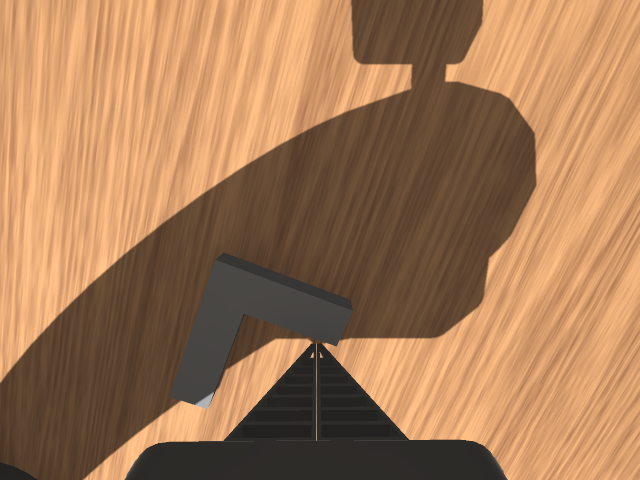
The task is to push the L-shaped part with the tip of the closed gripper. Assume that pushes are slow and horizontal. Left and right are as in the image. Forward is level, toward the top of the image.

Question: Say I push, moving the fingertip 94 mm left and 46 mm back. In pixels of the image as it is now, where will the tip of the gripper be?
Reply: [164, 414]

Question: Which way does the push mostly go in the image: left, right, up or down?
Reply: left

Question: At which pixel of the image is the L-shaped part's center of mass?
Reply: [246, 322]

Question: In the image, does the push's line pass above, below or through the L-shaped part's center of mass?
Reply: Below it

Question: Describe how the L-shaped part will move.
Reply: It slides, and turns clockwise by about 10° (seen from above).

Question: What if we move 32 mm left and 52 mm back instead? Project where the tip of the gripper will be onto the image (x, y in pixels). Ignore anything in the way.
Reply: [265, 422]
